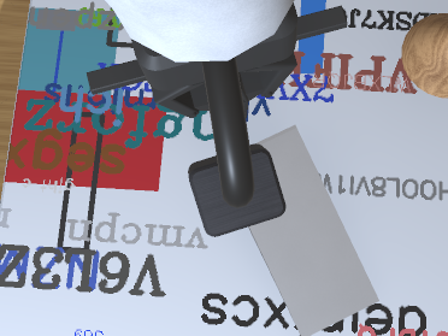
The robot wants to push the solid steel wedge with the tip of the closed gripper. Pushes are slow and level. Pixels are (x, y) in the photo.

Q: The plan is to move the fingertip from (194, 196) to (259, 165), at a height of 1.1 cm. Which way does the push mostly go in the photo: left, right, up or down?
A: right

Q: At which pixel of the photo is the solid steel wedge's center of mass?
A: (287, 210)

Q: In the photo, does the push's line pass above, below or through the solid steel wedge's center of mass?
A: Above it

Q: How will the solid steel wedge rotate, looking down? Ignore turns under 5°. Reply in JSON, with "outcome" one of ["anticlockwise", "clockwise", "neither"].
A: {"outcome": "clockwise"}
